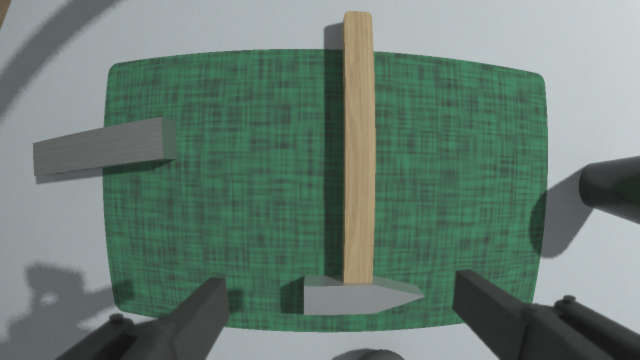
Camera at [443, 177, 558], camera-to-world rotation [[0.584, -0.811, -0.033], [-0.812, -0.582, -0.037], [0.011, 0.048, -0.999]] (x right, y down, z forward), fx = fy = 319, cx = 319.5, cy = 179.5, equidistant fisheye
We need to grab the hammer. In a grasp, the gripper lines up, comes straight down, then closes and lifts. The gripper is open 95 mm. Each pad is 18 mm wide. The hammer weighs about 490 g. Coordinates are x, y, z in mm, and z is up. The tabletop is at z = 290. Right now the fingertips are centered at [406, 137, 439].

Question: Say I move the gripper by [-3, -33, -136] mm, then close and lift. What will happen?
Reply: It's held firmly, and lifts cleanly.

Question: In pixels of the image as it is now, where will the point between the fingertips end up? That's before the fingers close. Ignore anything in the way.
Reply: [359, 256]
